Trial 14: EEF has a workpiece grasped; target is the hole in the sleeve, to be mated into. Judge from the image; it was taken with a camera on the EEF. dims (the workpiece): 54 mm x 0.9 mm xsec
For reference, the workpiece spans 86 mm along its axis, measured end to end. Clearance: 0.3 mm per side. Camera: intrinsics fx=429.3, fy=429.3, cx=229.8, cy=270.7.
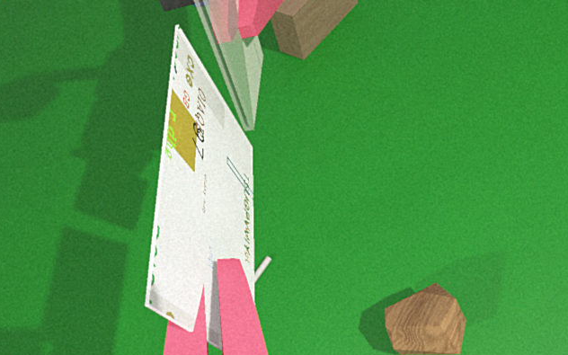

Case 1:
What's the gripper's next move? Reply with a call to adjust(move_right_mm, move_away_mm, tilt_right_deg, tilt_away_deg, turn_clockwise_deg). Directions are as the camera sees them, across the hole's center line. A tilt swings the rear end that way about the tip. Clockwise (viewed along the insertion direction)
adjust(1.2, 2.2, -6, 2, 8)
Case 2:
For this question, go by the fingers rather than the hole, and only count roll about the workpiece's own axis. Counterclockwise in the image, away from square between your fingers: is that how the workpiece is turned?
Yes
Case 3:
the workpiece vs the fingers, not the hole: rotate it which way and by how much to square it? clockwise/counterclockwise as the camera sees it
clockwise, 26.4°
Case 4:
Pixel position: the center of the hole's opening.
(227, 72)
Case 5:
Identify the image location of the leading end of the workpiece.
(219, 95)
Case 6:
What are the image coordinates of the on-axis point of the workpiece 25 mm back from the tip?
(217, 152)
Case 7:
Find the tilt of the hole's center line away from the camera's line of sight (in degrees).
40.1
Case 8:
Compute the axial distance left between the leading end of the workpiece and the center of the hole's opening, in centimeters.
1.41
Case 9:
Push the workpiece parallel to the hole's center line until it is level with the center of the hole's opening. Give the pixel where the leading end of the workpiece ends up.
(225, 66)
